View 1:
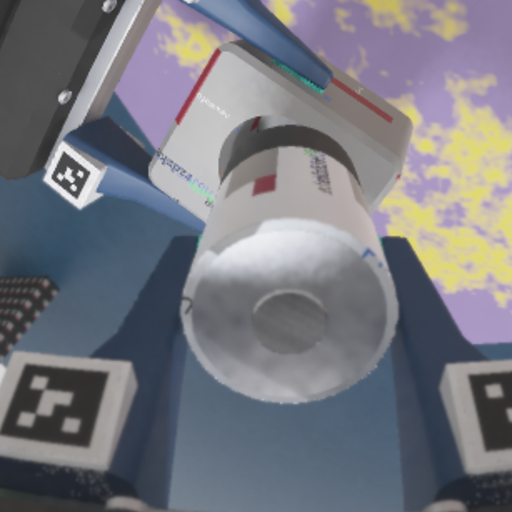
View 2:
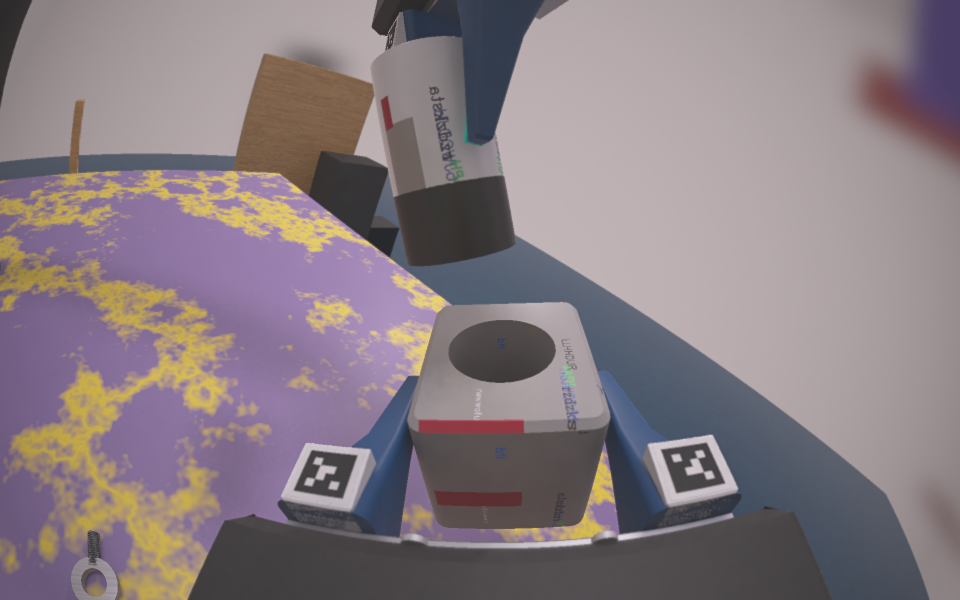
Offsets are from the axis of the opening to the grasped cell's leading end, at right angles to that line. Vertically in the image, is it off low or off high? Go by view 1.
High

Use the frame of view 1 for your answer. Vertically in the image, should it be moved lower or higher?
Lower

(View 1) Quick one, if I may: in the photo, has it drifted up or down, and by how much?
Up, 5 mm

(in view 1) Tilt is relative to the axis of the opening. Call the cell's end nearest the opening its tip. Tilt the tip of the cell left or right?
Right

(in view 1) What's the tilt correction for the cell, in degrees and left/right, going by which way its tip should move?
14° right

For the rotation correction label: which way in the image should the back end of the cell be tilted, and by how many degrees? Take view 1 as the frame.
Left, 14°

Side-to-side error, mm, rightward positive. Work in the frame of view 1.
13 mm

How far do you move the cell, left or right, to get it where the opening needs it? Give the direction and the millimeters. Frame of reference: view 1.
13 mm left
